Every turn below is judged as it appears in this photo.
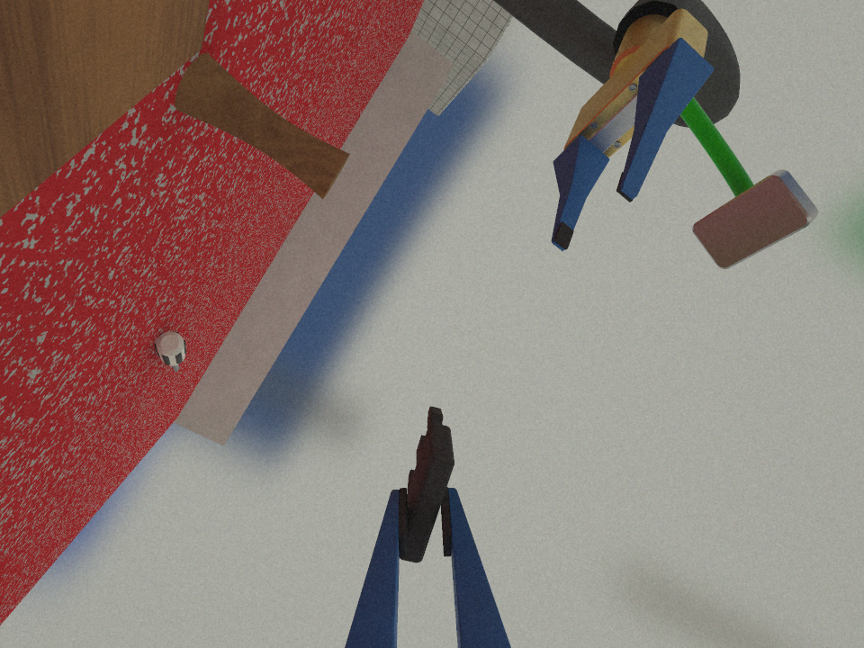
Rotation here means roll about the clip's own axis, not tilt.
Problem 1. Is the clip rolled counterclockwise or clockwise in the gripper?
Clockwise
